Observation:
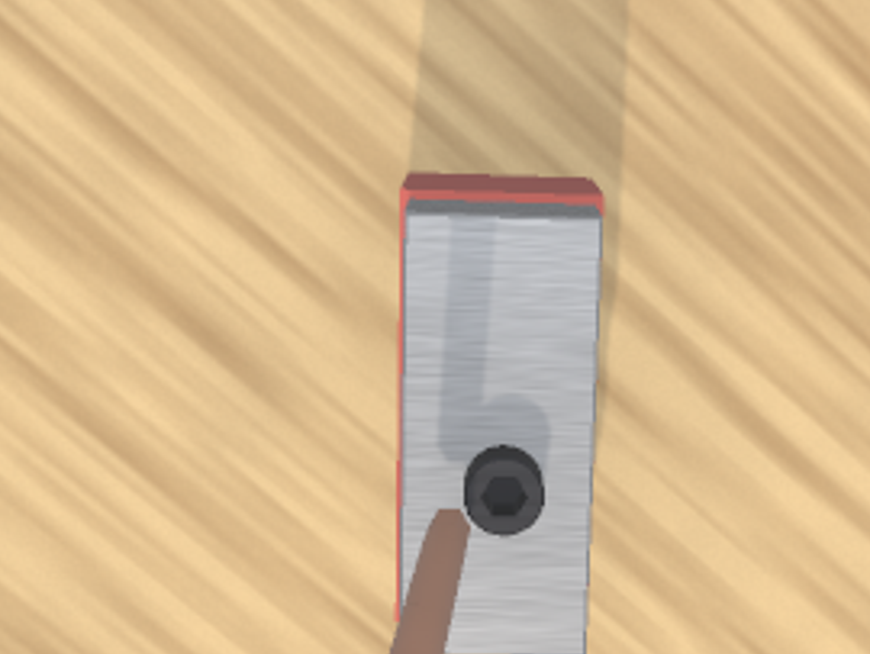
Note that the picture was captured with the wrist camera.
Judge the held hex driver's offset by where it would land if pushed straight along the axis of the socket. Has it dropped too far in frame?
Yes

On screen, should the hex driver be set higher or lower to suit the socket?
higher

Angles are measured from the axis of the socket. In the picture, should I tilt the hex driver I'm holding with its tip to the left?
Yes

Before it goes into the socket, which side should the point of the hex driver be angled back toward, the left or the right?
It should be angled back toward the left.

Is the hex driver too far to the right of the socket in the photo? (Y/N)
N

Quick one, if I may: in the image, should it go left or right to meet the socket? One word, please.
right

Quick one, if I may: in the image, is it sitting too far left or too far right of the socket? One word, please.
left
